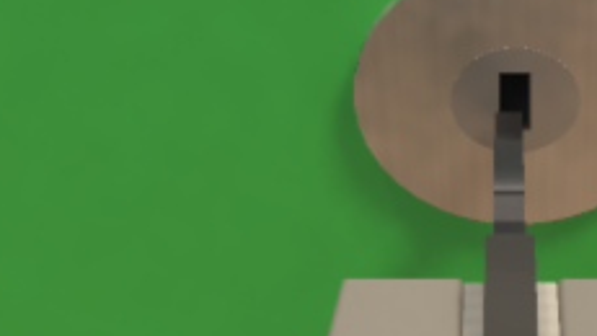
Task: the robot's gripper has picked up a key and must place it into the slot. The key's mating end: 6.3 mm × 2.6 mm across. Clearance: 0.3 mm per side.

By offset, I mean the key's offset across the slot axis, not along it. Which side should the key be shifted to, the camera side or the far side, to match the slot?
The camera side, 1.7 mm.
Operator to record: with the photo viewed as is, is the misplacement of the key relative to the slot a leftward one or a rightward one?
Leftward
